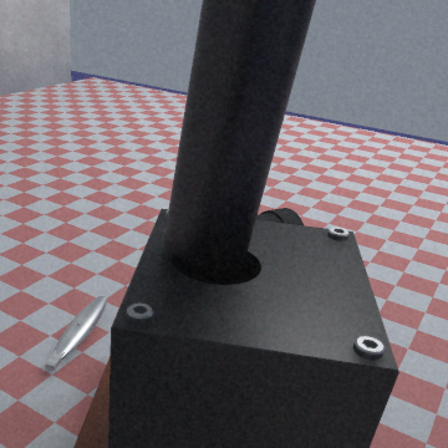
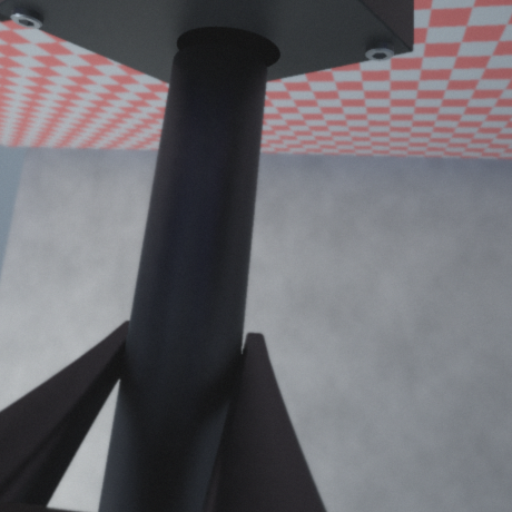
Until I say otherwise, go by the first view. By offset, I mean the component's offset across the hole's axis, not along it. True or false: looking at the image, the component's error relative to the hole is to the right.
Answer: False

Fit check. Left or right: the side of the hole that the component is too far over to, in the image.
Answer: Left

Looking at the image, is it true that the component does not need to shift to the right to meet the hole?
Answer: No

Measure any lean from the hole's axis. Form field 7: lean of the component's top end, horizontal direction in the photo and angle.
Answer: Right, 5°

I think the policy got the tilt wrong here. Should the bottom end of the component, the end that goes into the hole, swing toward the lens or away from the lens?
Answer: toward

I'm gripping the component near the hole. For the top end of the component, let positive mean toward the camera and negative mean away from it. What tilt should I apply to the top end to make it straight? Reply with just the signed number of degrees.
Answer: -3

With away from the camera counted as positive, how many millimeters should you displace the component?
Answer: -6.0 mm
